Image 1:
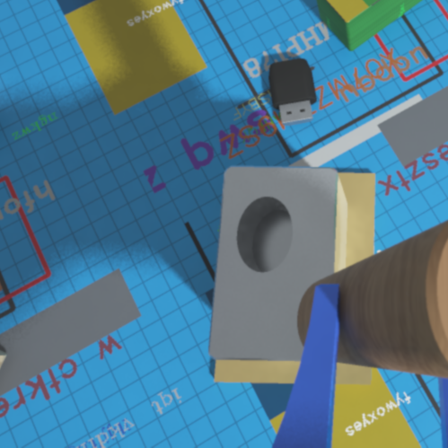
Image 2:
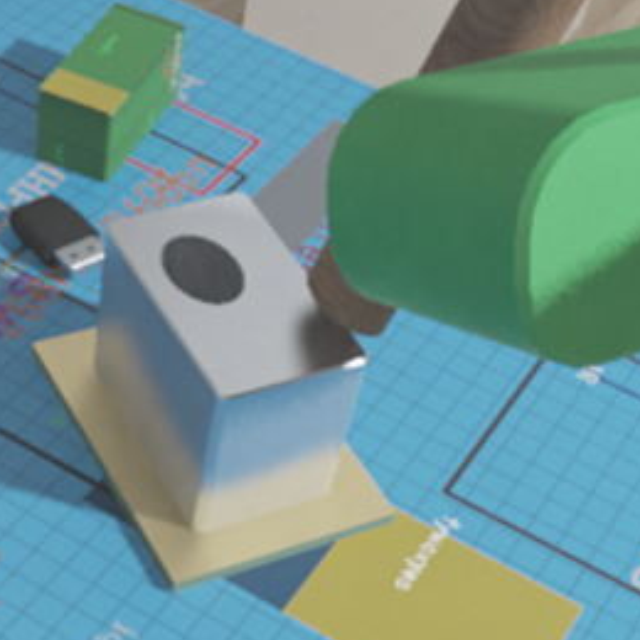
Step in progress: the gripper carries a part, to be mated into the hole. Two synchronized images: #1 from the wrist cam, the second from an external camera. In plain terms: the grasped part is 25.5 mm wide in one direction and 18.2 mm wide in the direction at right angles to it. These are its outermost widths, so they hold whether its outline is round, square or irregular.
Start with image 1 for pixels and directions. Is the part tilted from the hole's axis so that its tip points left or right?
Left

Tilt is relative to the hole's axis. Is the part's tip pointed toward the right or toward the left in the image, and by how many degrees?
Toward the left, 20°

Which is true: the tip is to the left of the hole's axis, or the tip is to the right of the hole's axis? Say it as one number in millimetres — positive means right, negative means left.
22

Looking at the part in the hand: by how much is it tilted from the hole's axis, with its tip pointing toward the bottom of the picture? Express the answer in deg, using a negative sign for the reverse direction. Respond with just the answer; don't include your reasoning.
2

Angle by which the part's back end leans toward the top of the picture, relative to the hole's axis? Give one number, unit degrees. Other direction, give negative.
2

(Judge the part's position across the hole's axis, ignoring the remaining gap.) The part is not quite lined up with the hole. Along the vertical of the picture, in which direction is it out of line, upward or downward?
Downward

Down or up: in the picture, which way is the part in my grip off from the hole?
down

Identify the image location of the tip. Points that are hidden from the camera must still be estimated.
(324, 319)

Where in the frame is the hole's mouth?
(264, 233)

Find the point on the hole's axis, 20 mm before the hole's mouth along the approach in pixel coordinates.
(249, 222)

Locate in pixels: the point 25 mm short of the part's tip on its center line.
(345, 315)

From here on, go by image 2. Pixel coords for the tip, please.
(342, 307)

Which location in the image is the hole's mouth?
(202, 269)

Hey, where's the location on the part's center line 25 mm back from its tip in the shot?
(395, 216)

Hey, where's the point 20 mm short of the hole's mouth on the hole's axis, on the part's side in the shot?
(213, 201)

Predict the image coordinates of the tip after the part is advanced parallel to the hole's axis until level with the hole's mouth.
(338, 323)

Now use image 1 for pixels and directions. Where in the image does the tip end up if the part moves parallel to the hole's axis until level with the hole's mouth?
(326, 319)

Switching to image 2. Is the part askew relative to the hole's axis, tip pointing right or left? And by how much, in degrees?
Left, 15°

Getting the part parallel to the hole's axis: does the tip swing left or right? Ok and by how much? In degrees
Right, 15°
